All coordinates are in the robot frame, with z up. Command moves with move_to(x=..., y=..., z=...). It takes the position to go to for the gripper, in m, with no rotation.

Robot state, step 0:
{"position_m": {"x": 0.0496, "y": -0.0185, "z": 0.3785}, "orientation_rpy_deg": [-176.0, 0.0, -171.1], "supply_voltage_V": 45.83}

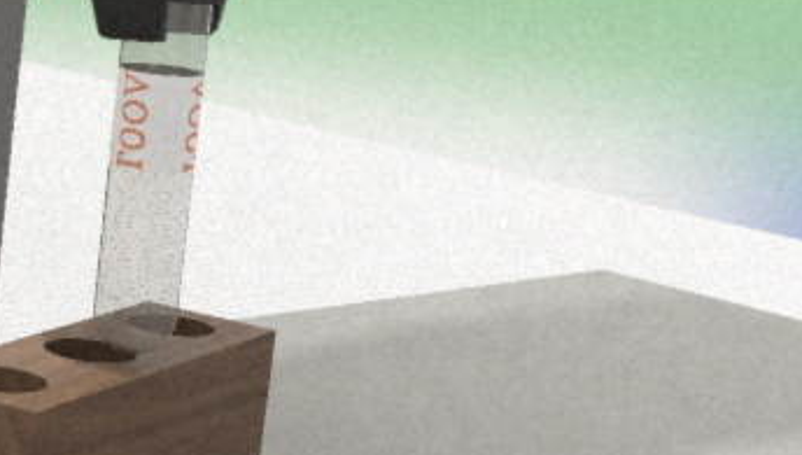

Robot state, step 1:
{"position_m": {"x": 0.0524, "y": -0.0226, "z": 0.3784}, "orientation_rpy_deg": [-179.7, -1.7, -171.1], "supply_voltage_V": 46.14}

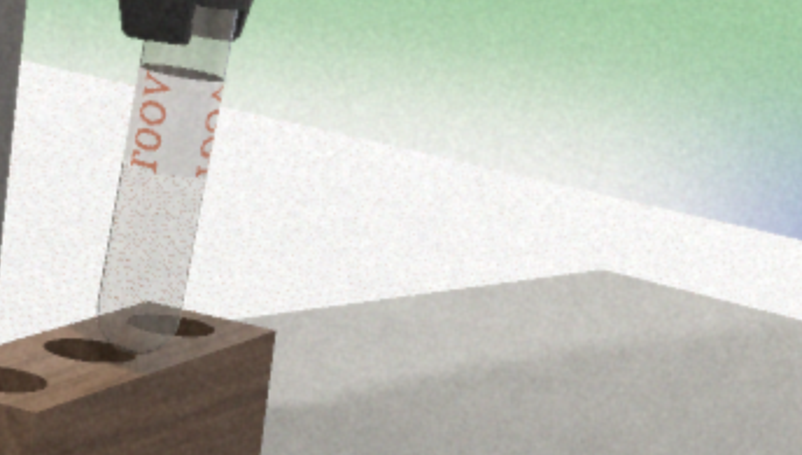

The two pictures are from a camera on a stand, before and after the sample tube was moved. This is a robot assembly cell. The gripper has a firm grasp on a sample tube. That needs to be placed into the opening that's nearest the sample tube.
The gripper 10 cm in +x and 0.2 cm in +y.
move_to(x=0.1524, y=-0.0206, z=0.3784)
